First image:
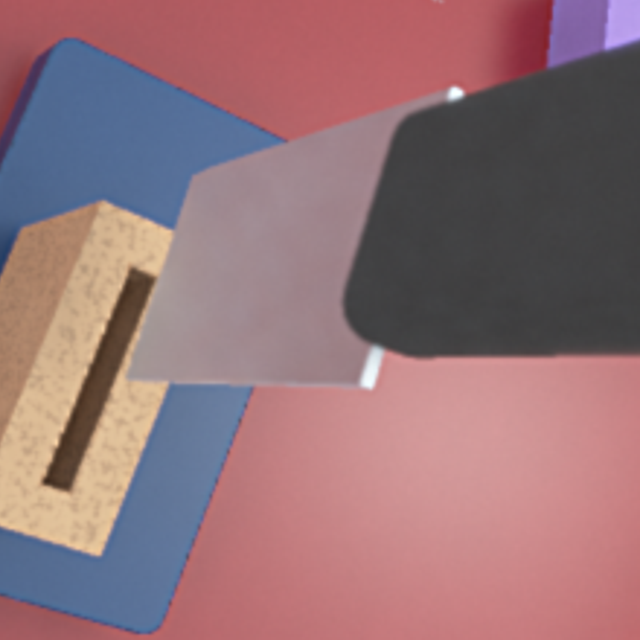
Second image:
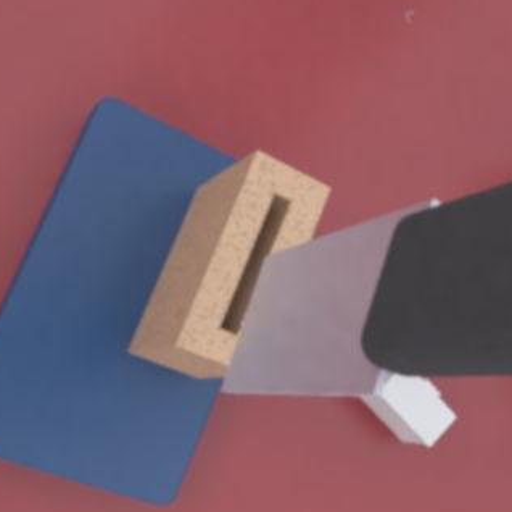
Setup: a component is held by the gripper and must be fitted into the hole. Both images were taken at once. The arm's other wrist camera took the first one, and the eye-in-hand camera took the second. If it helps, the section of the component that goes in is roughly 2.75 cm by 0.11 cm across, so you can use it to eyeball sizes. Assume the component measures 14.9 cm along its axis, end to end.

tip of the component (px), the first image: (161, 276)
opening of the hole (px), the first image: (101, 378)
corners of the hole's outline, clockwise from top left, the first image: (131, 265), (158, 276), (70, 493), (41, 484)
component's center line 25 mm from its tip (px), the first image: (225, 266)
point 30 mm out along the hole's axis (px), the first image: (170, 379)
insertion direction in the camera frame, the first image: [-0.59, 0.00, 0.81]
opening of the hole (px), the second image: (256, 263)
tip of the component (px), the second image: (244, 323)
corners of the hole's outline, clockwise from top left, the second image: (275, 192), (291, 201), (237, 335), (220, 328)
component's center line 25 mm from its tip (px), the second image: (286, 316)
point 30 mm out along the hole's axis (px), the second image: (306, 246)
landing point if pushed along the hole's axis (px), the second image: (231, 325)
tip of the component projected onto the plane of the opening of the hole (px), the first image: (141, 280)
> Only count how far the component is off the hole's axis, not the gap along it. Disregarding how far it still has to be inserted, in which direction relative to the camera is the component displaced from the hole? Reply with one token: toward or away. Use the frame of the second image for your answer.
toward
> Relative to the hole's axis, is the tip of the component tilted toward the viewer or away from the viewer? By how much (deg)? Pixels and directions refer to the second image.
0°
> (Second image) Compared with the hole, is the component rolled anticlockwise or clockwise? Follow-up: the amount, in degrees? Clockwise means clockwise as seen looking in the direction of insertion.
3° anticlockwise
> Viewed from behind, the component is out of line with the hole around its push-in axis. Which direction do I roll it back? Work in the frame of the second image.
Clockwise
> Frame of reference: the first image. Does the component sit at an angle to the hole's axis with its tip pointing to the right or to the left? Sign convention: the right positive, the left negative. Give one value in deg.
0
